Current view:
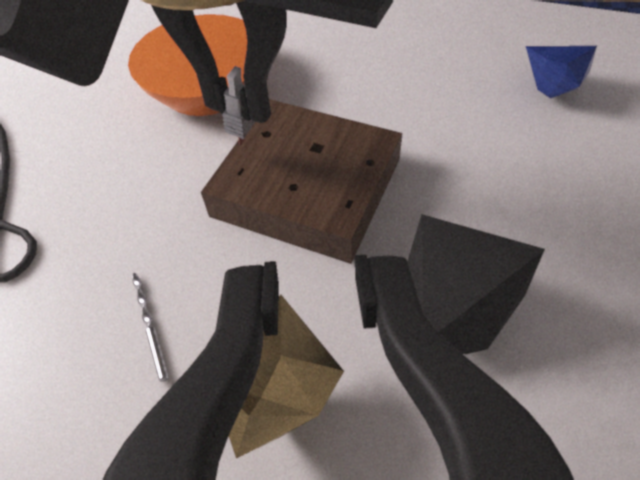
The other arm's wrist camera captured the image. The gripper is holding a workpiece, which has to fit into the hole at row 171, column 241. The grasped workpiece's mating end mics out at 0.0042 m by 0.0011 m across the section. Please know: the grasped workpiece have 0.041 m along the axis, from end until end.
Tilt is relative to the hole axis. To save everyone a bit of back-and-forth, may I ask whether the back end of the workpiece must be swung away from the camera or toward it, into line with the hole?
Away

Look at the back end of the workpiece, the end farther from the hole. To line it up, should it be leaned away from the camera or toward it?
Away

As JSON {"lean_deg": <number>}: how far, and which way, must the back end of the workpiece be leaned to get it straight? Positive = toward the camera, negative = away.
{"lean_deg": -5.7}

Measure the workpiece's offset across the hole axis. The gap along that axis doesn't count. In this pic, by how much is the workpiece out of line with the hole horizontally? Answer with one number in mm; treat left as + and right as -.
-3.3 mm

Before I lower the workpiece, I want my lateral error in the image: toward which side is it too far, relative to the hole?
The right.

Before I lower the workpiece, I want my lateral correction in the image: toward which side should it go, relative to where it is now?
The left.

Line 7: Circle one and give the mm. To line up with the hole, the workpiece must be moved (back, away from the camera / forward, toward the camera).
Forward, toward the camera, 9.5 mm

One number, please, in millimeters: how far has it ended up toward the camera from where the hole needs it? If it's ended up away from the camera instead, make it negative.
-9.5 mm

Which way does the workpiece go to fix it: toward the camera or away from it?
Toward the camera, 9.5 mm.

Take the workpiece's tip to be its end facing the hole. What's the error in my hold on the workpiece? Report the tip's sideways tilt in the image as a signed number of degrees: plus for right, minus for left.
-4.1°

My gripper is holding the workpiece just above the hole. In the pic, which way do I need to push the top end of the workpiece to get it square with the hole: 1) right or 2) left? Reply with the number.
2

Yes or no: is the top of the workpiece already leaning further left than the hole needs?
no
